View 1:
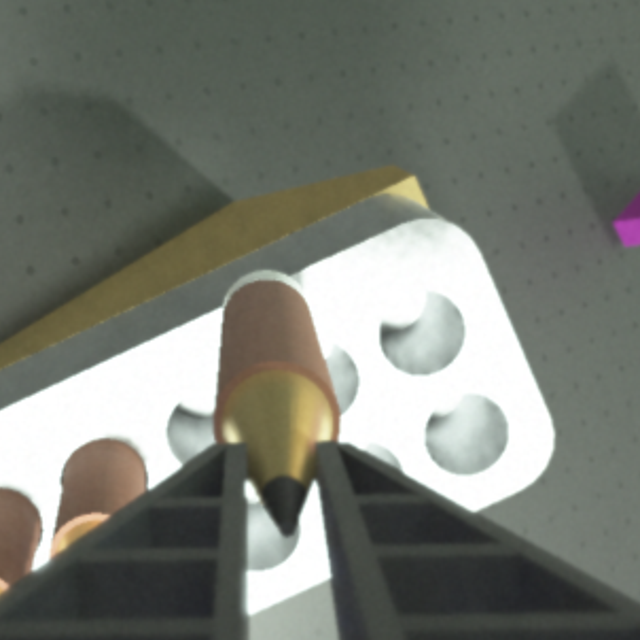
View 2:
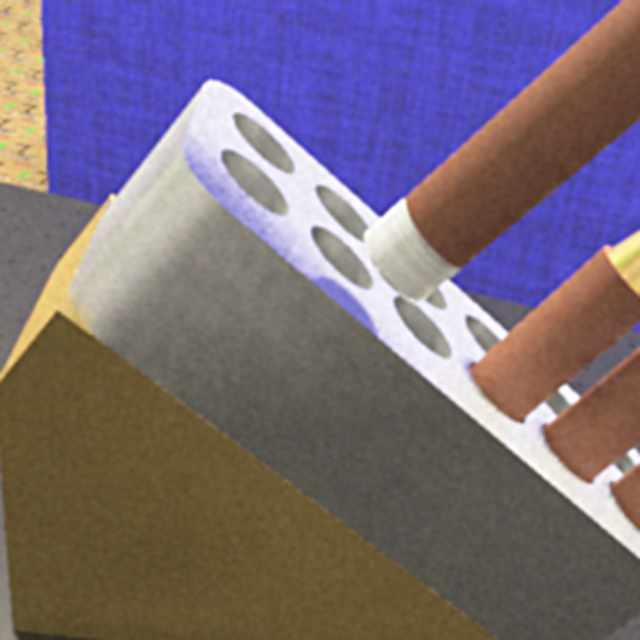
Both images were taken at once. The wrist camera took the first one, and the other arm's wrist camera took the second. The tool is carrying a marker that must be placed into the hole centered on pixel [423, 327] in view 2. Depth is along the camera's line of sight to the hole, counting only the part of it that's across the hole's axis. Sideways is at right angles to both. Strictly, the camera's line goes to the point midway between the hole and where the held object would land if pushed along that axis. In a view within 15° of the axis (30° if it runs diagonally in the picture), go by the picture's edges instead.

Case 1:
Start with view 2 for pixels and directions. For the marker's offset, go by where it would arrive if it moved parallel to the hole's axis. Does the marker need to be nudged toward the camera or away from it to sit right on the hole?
Away from it
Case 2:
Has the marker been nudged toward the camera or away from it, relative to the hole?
Toward it
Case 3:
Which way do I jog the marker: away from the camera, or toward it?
away
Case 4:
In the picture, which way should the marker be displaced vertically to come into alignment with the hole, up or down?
Down
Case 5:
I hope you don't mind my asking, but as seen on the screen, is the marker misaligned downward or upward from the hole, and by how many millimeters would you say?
Upward, 13.1 mm
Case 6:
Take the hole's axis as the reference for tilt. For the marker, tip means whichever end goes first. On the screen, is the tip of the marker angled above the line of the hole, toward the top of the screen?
Yes
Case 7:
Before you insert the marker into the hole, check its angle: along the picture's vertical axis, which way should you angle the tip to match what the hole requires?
Down
